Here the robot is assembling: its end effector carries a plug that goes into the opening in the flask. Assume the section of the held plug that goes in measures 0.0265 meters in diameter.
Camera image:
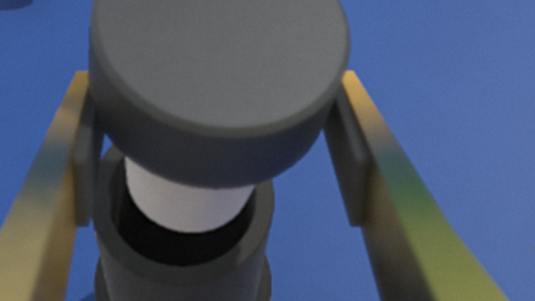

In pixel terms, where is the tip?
(188, 176)
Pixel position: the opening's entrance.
(182, 195)
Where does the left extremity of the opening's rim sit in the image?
(107, 195)
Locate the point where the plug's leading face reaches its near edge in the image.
(189, 231)
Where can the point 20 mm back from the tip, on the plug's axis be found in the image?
(202, 115)
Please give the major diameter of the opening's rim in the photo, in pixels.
149
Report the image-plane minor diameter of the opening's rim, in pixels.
137
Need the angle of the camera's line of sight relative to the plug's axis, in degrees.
30
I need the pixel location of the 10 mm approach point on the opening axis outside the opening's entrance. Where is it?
(181, 172)
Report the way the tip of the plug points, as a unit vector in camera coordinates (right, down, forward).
[-0.11, 0.53, 0.84]
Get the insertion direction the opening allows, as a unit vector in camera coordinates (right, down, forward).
[-0.01, 0.46, 0.89]
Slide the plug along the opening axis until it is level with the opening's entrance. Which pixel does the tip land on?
(188, 186)
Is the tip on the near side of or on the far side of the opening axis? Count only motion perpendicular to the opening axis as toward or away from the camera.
Far side
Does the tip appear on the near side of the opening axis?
No
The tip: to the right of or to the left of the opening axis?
Right
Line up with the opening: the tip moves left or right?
Left
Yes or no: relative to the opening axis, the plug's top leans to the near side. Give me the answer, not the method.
No
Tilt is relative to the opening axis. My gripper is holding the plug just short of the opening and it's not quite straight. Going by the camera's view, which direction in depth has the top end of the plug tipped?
Away from the camera
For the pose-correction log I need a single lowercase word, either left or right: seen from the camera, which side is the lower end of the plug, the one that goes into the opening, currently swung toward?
left
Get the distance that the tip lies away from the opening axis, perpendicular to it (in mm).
2.2
